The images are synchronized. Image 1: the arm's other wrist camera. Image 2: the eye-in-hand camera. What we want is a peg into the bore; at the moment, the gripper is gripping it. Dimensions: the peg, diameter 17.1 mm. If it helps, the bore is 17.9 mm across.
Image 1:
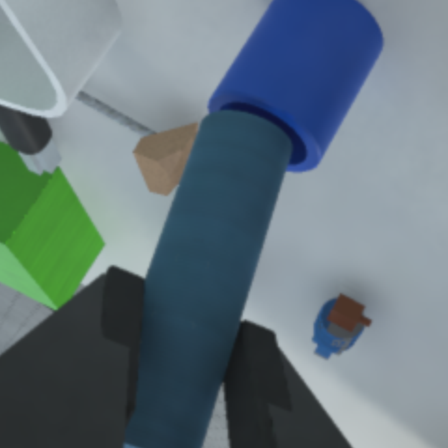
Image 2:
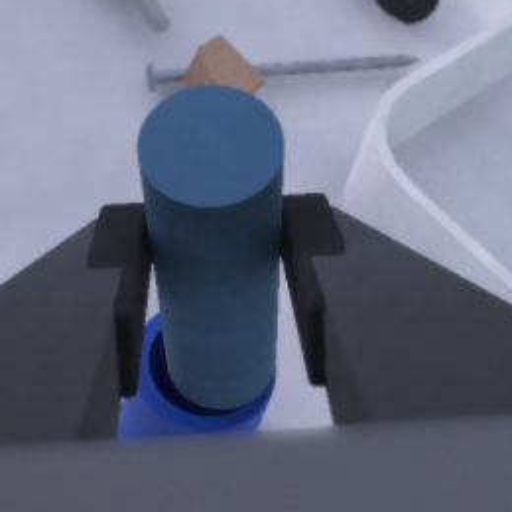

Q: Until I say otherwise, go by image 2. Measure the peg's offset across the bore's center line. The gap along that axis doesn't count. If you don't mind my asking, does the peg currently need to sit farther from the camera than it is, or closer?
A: closer

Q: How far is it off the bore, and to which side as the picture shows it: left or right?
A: 2.1 mm to the right

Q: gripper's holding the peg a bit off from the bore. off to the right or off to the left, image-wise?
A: to the right

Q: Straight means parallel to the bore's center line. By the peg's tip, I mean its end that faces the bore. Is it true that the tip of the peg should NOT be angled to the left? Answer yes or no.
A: no

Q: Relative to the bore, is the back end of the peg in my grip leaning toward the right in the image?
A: No

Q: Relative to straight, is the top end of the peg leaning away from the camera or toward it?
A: It leans 8.1 degrees toward the camera.
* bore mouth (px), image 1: [262, 134]
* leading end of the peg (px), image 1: [246, 137]
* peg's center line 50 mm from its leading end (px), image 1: [156, 407]
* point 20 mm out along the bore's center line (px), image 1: [208, 224]
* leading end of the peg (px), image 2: [221, 355]
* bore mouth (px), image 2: [205, 362]
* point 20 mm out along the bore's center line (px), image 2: [226, 293]
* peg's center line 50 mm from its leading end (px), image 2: [212, 180]
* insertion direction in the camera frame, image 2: [-0.17, 0.70, 0.69]
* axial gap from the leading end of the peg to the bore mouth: 2.3 mm
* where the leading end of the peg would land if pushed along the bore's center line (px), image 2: [219, 363]
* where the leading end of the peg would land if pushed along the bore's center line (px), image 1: [252, 127]

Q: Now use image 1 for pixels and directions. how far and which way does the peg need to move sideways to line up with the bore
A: 2.2 mm right

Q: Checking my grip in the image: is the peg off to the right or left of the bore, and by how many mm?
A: Left, 2.2 mm
